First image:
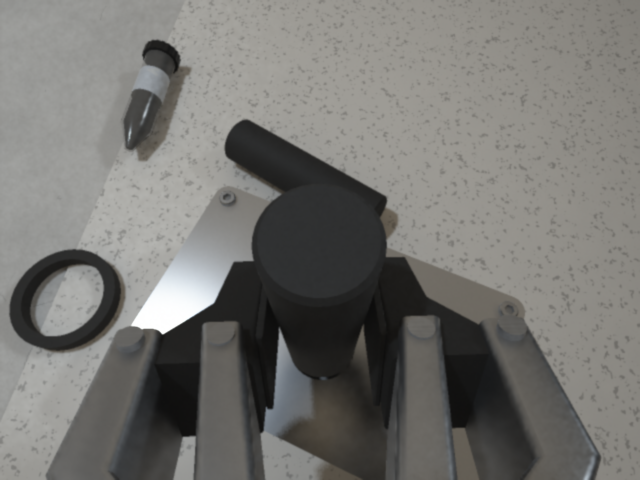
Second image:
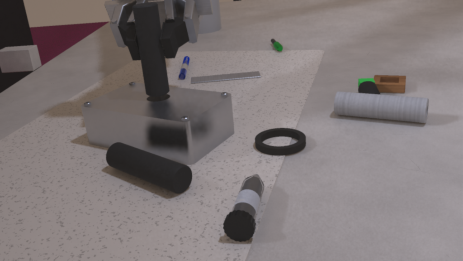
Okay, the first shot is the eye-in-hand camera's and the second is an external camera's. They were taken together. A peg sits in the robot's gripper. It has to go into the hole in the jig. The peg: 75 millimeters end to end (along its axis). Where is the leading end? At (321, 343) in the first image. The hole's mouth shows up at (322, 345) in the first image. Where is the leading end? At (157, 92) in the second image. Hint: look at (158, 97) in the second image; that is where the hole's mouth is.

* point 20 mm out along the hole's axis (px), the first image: (321, 331)
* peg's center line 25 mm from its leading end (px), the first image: (321, 322)
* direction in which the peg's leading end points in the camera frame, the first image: [0.00, 0.42, 0.91]
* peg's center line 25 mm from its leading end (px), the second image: (153, 64)
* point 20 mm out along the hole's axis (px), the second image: (155, 75)
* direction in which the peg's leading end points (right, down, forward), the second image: [0.08, 0.92, 0.39]
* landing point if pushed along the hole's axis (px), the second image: (158, 97)
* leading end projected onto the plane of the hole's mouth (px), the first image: (321, 345)
